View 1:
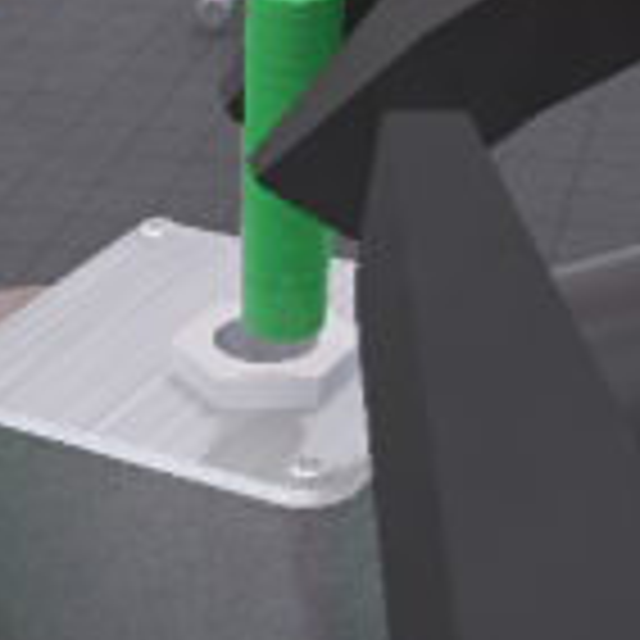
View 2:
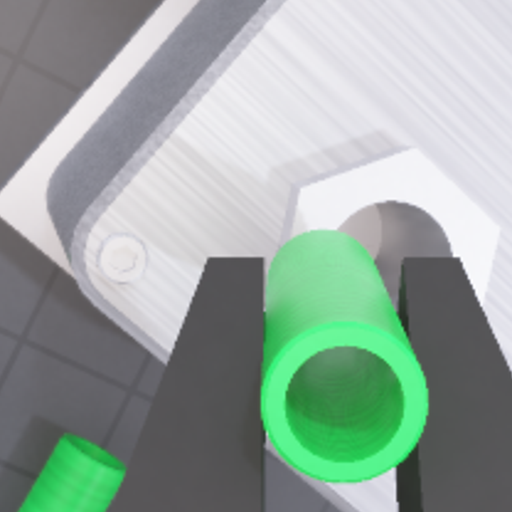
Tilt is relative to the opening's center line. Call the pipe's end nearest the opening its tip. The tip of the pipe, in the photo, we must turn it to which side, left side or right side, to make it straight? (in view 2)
left
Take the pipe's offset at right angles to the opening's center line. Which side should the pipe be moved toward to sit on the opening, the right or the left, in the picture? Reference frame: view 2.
right
